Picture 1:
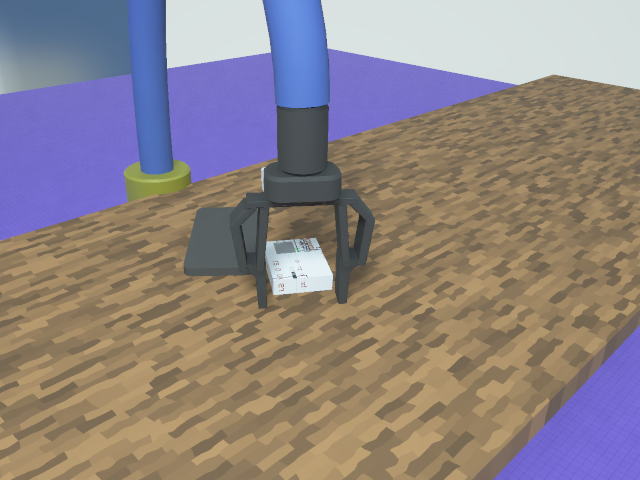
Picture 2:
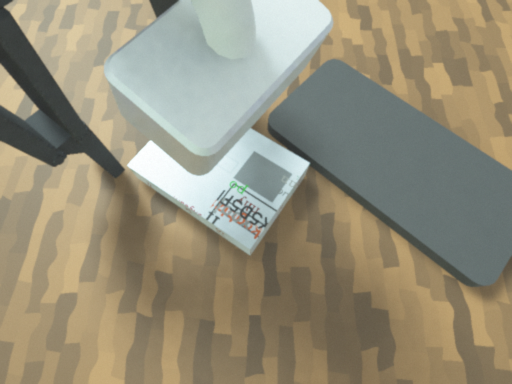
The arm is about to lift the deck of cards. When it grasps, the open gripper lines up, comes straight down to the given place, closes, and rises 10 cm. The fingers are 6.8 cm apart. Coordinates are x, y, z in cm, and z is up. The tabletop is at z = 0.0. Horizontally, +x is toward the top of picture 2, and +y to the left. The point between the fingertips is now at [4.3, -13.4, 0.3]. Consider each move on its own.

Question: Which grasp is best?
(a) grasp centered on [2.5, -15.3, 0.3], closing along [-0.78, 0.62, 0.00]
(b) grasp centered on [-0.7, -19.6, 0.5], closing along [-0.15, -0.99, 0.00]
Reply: (a)
